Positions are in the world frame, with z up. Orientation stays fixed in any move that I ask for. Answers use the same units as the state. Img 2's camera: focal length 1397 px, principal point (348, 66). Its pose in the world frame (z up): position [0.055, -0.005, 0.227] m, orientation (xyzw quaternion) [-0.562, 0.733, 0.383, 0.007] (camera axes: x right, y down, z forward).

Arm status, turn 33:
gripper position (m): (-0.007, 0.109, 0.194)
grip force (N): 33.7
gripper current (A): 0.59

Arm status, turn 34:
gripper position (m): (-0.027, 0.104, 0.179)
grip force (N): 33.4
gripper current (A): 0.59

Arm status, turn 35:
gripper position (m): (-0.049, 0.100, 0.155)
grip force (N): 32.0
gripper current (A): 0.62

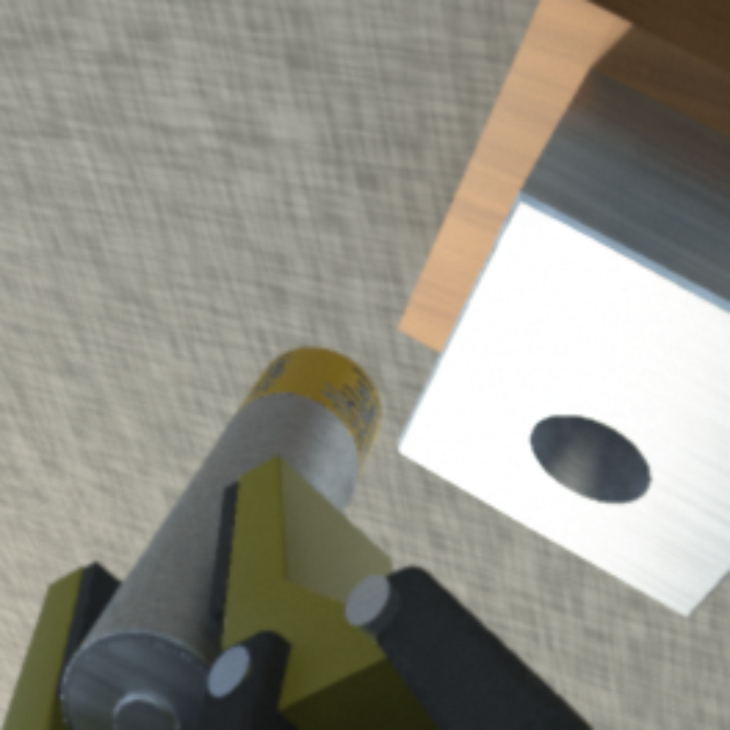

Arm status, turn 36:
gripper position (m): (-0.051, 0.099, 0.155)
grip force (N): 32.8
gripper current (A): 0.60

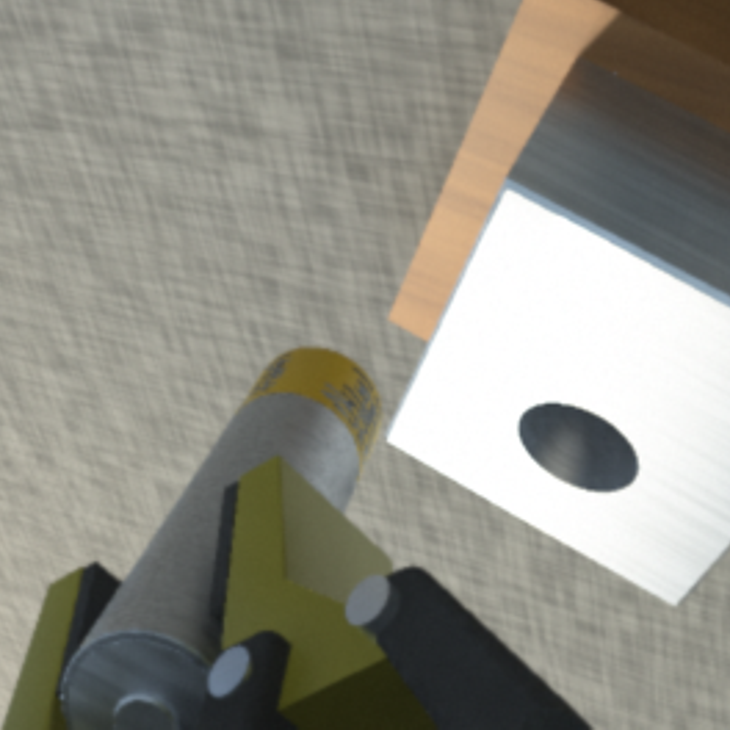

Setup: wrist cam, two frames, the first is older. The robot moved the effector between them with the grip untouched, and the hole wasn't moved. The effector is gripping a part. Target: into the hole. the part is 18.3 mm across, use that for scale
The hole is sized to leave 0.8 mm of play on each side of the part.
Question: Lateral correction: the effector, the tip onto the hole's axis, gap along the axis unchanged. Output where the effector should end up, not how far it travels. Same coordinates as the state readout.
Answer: (-0.084, 0.080, 0.155)
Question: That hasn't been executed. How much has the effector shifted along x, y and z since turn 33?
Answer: (-0.044, -0.010, -0.039)
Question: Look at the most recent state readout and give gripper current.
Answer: 0.60 A
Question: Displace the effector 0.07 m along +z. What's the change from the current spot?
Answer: (0.000, 0.000, 0.070)
